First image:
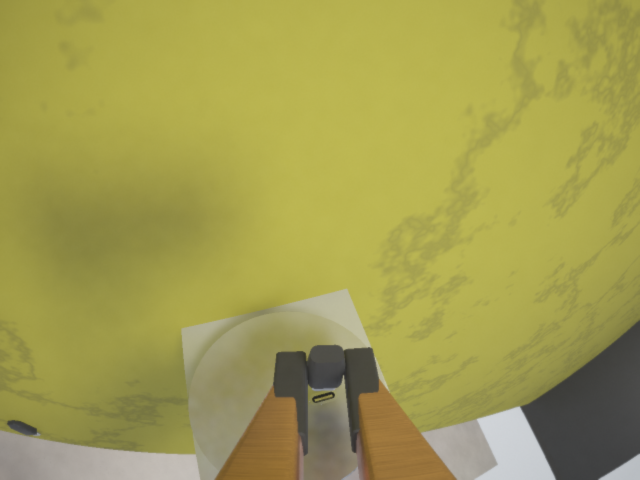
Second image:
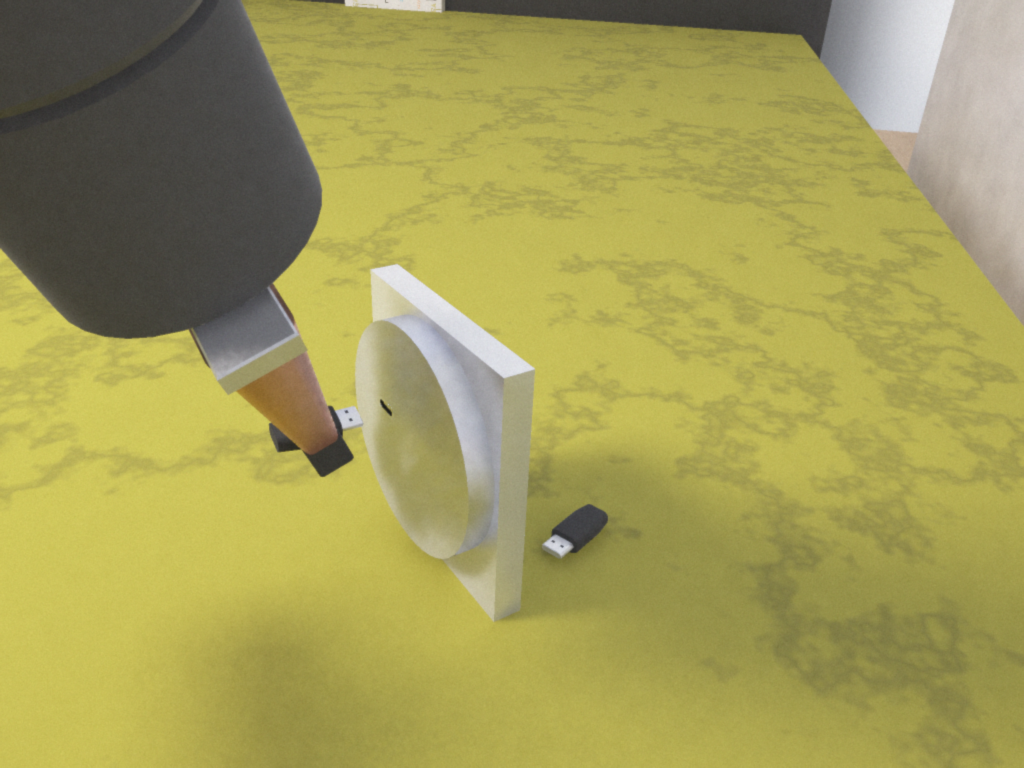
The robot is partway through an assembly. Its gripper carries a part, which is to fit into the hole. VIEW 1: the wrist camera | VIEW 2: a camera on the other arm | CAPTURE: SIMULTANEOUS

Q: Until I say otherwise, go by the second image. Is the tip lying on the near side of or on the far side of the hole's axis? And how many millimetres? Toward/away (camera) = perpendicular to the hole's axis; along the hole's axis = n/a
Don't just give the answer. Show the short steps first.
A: The second image: tip at [358, 416], hole at [386, 407]
The first image: tip at [323, 387], hole at [323, 397]
Let g be the gap along the axis, d the offset away from the second image's camera, and s the offset downward in the second image
s ≈ 0.2 mm
In the second image it looks 8.7 mm out along the axis: 0.94 g + 0.35 d = 8.7
In the first image it looks 0.4 mm across the axis (right is positive): 0.69 d - 0.73 s = 0.4
Solving: g = 9.0 mm, d = 0.8 mm
Final answer: Far side, 0.8 mm
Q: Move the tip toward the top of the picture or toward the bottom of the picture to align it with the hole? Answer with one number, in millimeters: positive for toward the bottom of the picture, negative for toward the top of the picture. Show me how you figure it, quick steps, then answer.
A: Tip at [358, 416], hole at [386, 407]
Gap along the axis ≈ 9.1 mm
Pushed straight in, it lands at [385, 408]
Its miss has a component of 0.6 px toward the bottom of the picture
Scale that way ≈ 3.19 px/mm
Offset = 0.6 / 3.19 = 0.2 mm
Final answer: -0.2
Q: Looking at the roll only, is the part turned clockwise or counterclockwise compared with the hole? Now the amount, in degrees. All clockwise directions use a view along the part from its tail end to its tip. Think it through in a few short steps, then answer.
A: Across its tip, its midline runs from [354, 407] to [363, 424]
Matched to the hole, that would run from [354, 409] to [363, 422]
So it's rolled about 14° clockwise
Final answer: Clockwise, 14°
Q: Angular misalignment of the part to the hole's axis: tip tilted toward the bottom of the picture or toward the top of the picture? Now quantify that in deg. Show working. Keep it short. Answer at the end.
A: Tip at [358, 416]
20 mm back along its center line: [295, 432]
If it were straight, that would be at [296, 433]
The difference has a component of 1.6 px toward the top of the picture
At about 3.35 px/mm, that's 1.6 / 3.35 = 0.5 mm
Its tail end leans asin(0.5 / 20) = 1° that way, so its tip points toward the bottom of the picture
Final answer: Down, 1°
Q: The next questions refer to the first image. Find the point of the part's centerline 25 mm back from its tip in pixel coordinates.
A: [326, 356]
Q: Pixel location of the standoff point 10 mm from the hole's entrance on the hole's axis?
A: [322, 388]
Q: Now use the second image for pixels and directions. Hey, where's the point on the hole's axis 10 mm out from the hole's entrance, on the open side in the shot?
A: [356, 416]
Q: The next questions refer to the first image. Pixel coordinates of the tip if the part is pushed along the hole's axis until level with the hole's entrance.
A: [324, 395]
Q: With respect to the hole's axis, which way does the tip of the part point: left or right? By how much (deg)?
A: Left, 4°
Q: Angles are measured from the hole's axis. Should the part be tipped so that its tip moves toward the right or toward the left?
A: Its tip should move toward the right.
